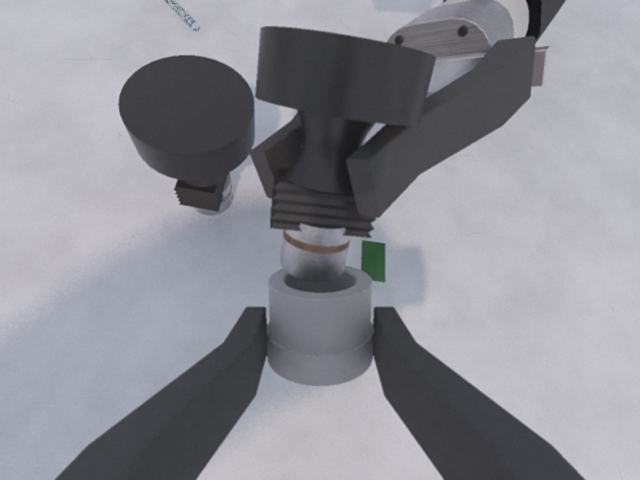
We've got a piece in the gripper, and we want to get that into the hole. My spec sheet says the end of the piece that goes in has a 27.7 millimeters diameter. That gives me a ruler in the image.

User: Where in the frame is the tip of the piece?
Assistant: (311, 265)
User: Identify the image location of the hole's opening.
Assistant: (320, 278)
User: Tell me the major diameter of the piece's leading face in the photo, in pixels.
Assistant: 61 px
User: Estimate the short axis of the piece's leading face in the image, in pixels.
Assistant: 29 px
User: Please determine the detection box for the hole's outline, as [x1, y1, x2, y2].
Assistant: [284, 267, 355, 292]
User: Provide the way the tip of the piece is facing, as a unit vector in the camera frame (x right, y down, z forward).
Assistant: [-0.15, 0.90, 0.41]
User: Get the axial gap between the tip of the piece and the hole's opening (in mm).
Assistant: 3.1 mm
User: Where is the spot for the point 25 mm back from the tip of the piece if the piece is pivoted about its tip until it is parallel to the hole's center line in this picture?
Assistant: (311, 208)
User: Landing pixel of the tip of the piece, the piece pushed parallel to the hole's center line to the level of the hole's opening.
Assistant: (311, 272)
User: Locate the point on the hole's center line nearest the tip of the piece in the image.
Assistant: (320, 271)
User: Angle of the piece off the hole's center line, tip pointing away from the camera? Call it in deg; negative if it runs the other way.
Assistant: +10
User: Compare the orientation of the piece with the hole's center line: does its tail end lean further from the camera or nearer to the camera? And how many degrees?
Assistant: nearer, 10°
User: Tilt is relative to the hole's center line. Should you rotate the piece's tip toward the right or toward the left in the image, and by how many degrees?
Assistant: Toward the right, 9°
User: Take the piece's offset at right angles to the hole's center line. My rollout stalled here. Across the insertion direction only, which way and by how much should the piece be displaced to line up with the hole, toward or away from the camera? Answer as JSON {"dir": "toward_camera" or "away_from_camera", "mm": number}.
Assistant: {"dir": "toward_camera", "mm": 6.9}
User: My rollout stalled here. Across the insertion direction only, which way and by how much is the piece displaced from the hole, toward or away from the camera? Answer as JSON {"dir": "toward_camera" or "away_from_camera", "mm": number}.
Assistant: {"dir": "away_from_camera", "mm": 6.9}
